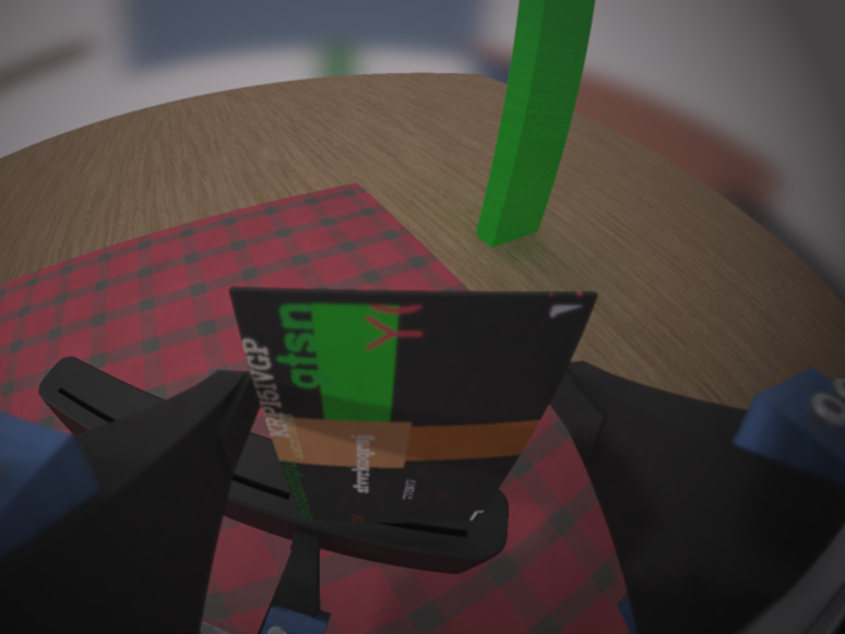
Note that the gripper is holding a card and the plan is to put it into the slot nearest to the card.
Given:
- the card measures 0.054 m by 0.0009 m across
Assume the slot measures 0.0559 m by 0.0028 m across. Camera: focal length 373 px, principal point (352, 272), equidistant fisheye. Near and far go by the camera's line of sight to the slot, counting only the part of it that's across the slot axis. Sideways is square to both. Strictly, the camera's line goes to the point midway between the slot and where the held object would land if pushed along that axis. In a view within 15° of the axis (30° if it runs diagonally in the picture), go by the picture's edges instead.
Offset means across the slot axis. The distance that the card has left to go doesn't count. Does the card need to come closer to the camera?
No.
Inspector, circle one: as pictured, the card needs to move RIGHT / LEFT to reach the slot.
Left
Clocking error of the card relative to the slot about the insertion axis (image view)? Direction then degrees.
CCW 11 deg
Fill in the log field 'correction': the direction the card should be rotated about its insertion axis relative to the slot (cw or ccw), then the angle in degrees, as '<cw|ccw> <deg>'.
cw 11
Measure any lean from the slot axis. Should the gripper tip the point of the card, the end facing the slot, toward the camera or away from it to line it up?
Away from it
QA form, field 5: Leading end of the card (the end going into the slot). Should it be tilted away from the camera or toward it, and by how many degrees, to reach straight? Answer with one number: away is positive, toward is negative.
3°
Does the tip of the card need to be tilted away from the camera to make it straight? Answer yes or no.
yes
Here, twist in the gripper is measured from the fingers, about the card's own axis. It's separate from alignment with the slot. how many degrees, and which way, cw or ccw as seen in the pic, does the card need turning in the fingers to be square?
3° ccw
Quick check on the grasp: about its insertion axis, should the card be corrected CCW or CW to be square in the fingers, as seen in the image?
CCW
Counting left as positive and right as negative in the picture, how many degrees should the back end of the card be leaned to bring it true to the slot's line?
-5°
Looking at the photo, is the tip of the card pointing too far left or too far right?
It's pointing too far right.
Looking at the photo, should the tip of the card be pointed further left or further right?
It should be pointed further left.
